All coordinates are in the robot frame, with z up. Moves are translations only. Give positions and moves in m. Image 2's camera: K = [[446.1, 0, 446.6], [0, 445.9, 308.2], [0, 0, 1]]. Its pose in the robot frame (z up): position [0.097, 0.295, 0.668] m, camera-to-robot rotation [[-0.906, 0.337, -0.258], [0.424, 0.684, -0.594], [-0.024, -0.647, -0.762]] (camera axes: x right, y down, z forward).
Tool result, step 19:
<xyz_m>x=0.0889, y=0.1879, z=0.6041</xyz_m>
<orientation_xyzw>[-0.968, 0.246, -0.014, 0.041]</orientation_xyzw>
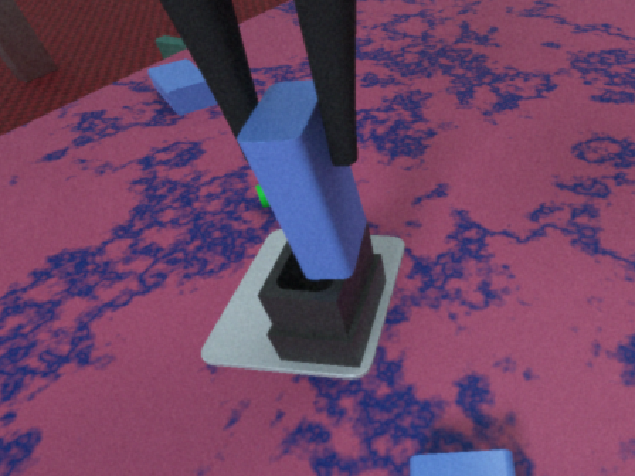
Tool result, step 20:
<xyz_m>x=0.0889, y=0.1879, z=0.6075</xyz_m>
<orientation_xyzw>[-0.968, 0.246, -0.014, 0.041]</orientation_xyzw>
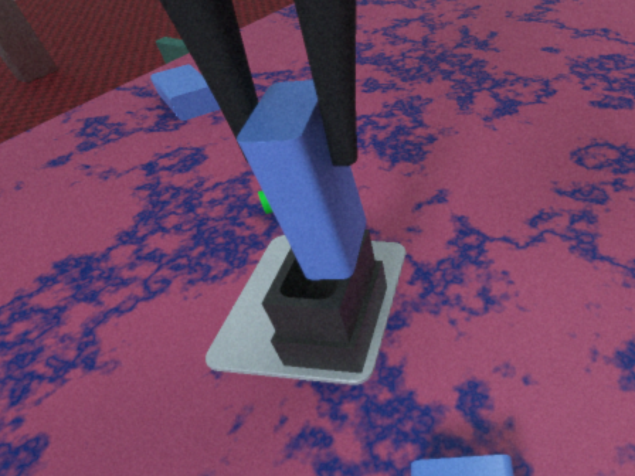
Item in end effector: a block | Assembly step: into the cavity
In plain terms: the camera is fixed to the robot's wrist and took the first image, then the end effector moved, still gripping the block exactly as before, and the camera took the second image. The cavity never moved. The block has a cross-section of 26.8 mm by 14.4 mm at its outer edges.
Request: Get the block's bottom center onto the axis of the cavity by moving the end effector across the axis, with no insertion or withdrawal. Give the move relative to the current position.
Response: x=0.0066, y=-0.0030, z=0.0000
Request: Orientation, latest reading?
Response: [-0.968, 0.246, -0.014, 0.041]
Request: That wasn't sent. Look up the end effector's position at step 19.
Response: x=0.0889, y=0.1879, z=0.6041
